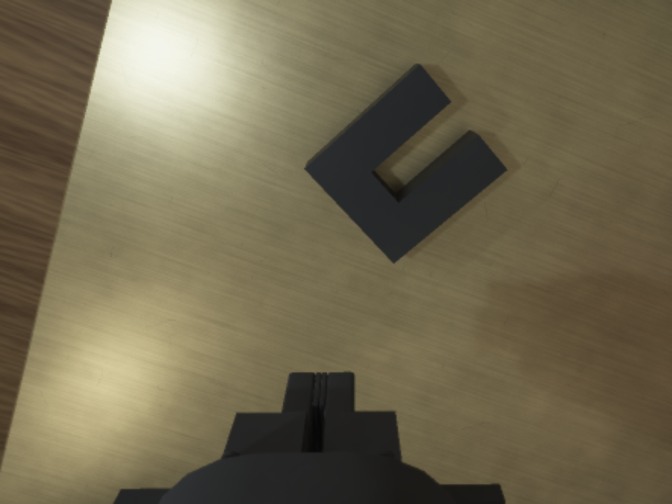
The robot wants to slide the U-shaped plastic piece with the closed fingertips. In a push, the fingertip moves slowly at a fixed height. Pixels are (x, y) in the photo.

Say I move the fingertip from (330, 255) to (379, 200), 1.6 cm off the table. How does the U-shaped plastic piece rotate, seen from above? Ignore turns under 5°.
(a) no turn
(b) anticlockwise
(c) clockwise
a
